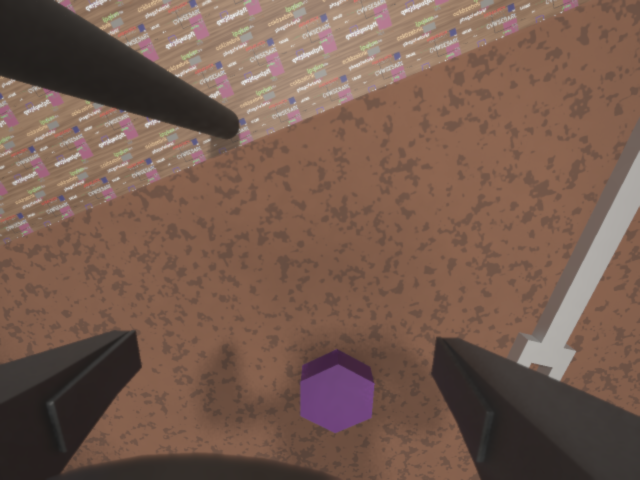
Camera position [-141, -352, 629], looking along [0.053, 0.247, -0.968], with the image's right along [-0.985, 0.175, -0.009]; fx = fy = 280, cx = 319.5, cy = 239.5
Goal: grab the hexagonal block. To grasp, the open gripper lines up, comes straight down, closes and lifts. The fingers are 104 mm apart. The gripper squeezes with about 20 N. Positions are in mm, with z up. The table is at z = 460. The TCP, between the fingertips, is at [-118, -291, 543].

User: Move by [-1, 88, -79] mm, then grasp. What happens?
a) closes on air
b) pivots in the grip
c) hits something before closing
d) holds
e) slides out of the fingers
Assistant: d

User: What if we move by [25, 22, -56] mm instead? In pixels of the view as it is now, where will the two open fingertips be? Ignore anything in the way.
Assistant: [173, 326] and [354, 330]

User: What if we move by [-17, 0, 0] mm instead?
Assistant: [185, 341] and [481, 348]
